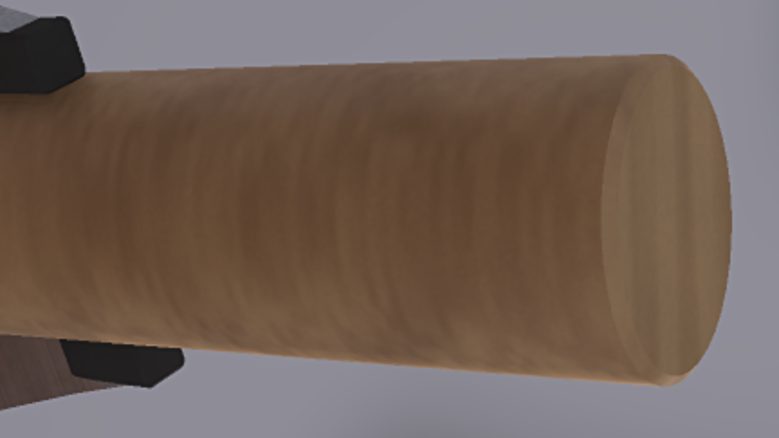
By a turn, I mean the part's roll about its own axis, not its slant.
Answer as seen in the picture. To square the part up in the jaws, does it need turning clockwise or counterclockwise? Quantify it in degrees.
Counterclockwise, 20 deg
